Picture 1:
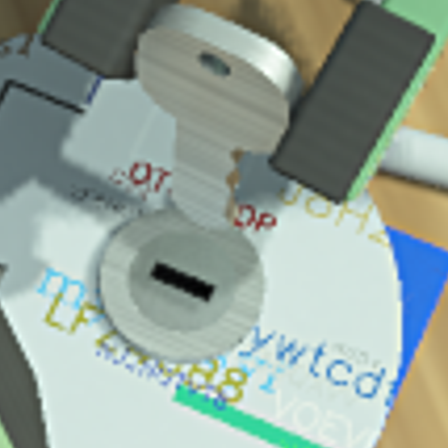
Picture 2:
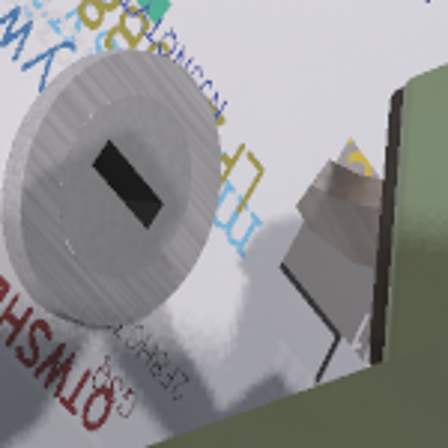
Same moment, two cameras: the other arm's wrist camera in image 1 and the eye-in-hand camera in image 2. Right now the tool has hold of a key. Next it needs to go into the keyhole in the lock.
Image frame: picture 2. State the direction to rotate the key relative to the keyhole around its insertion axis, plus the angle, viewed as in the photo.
counterclockwise, 5.3°
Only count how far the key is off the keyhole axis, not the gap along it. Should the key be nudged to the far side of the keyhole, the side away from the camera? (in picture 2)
Yes
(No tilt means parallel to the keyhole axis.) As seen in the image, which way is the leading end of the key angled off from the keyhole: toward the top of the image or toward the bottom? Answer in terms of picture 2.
top
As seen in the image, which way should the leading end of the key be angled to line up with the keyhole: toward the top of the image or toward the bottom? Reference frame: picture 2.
bottom
